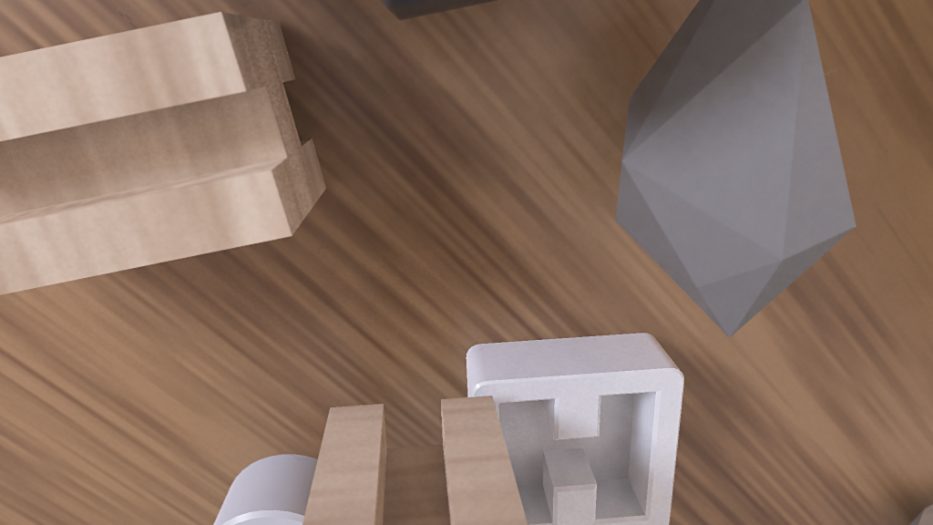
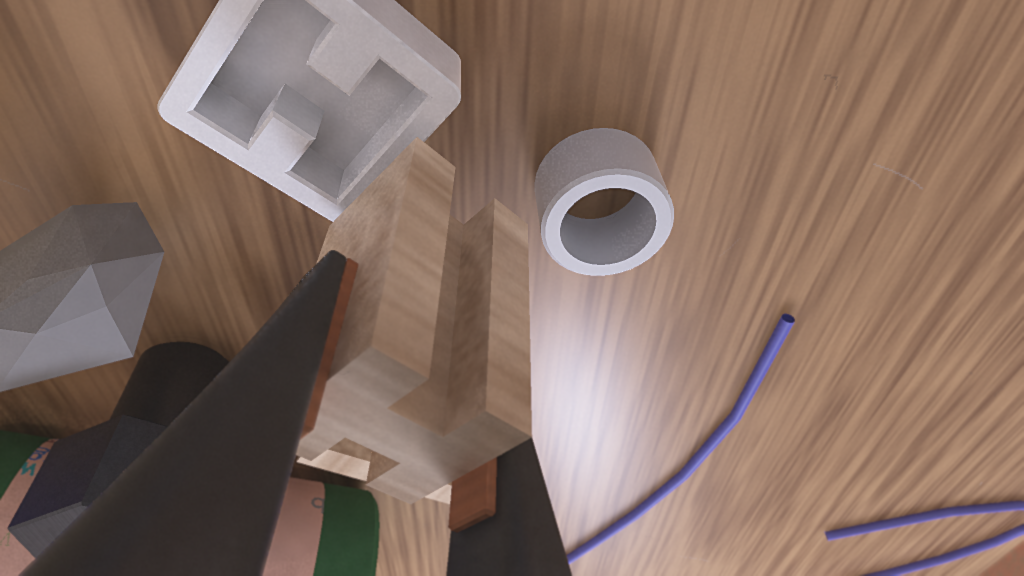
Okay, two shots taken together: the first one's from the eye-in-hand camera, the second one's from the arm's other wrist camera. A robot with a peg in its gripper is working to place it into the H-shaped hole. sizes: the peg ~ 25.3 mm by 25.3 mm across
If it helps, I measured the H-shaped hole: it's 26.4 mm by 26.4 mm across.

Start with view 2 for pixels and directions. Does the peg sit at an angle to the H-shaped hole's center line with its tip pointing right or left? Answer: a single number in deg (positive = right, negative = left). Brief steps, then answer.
Tip at [428, 224]
30 mm back along its center line: [407, 352]
If it were straight, that would be at [420, 350]
The difference has a component of 11.6 px left
At about 6.89 px/mm, that's 11.6 / 6.89 = 1.7 mm
Its rear end leans asin(1.7 / 30) = 3° that way, so its tip points right
So: 3
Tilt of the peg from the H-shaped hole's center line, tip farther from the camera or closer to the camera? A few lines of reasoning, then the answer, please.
If it were straight, the peg would be seen about 37° from end-on
It's seen about 39° from end-on
Its rear end leans 39 - 37 = 2° farther from the camera, so its tip points closer to the camera
So: closer
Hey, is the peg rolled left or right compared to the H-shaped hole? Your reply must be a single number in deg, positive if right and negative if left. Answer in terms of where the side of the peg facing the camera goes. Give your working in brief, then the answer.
Across its tip, its midline runs from [370, 183] to [480, 261]
Matched to the H-shaped hole, that would run from [369, 184] to [481, 261]
So it's rolled about 1° right
So: 1
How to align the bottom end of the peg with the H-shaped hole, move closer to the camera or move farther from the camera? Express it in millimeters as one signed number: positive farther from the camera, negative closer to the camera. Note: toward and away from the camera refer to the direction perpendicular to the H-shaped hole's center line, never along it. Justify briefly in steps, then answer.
View 2: tip at [428, 224], H-shaped hole at [310, 104]
View 1: tip at [416, 469], H-shaped hole at [576, 464]
Let g be the gap along the axis, d the offset away from view 2's camera, and s the offset to the right in view 2
s ≈ 22.7 mm
In view 2 it looks 11.1 mm out along the axis: 0.5 g + 0.85 d - 0.18 s = 11.1
In view 1 it looks -6.9 mm out along the axis: 0.67 g - 0.74 d + 0.11 s = -6.9
Solving: g = 3.5 mm, d = 15.8 mm
So: -15.8
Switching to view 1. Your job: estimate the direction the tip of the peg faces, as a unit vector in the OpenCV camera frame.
[-0.10, -0.30, 0.95]
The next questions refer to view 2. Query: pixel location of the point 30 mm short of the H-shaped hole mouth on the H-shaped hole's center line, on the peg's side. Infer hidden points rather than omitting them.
[267, 217]
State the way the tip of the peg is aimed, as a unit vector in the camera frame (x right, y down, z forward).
[0.01, -0.69, 0.72]
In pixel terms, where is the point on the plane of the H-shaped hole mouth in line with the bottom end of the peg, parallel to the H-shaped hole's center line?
[429, 213]
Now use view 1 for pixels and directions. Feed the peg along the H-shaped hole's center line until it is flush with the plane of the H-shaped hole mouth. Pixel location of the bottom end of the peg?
[416, 455]
